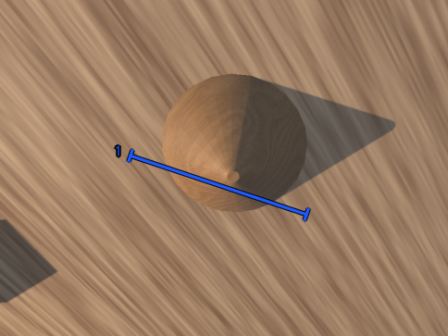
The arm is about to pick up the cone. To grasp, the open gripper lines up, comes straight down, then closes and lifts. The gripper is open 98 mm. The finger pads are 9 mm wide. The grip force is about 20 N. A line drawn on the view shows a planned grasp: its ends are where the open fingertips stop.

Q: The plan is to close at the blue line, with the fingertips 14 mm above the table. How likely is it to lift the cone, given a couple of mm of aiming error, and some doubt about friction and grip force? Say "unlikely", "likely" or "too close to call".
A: unlikely
